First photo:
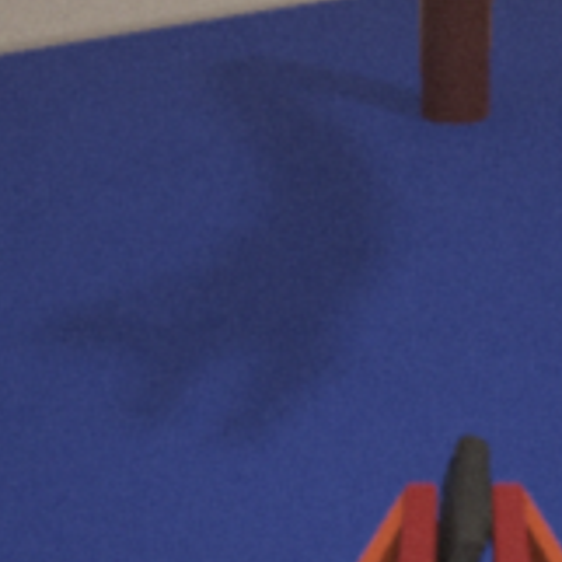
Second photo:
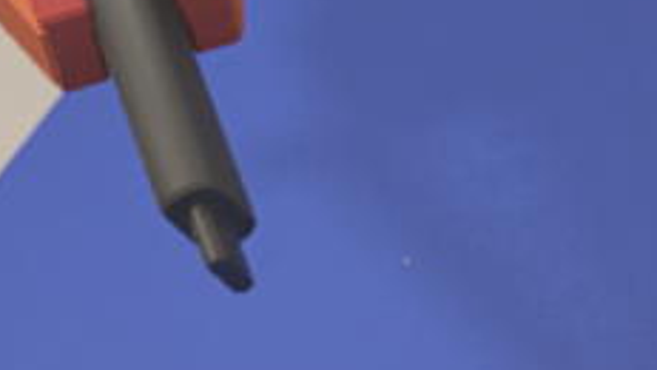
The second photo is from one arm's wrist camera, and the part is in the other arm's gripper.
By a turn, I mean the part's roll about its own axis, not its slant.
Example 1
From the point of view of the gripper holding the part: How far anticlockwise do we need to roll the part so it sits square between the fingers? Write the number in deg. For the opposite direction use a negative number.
19
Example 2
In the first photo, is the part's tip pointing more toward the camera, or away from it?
away
